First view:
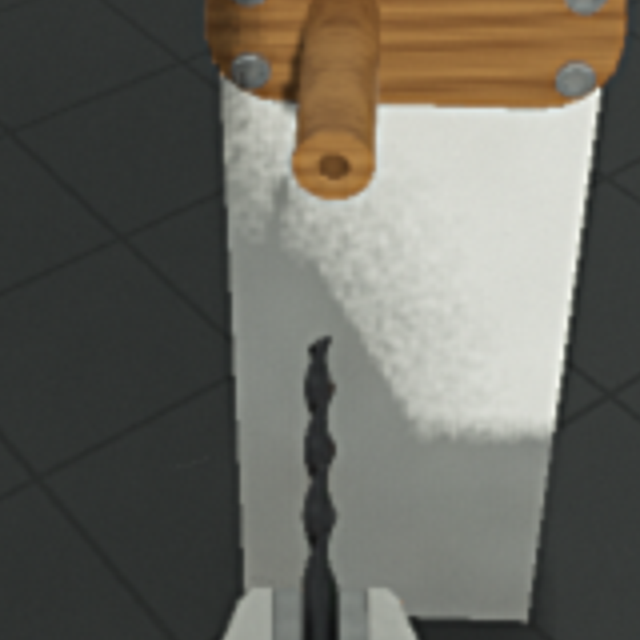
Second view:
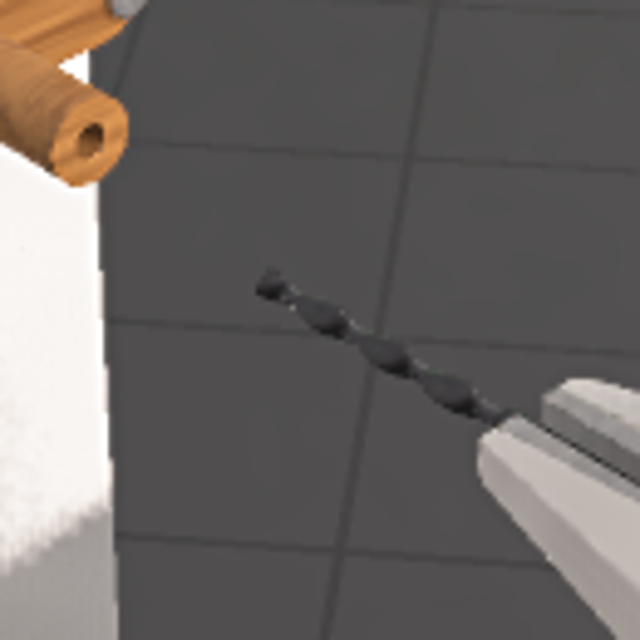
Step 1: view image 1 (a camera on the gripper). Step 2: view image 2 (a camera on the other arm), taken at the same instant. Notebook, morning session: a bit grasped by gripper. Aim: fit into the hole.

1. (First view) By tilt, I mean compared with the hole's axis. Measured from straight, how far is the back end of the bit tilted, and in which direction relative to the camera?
1.8°, away from the camera
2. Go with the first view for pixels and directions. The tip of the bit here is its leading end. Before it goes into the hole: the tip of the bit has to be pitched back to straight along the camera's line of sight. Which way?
Away from the lens
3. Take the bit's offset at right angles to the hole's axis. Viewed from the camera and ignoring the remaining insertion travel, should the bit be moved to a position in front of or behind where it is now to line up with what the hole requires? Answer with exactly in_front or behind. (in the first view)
in_front
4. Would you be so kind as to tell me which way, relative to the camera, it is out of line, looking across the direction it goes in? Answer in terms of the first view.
Away from the camera
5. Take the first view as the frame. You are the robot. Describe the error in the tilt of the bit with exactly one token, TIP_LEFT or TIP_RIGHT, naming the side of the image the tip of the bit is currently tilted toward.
TIP_LEFT
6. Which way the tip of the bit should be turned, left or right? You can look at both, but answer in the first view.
It should be turned to the right.
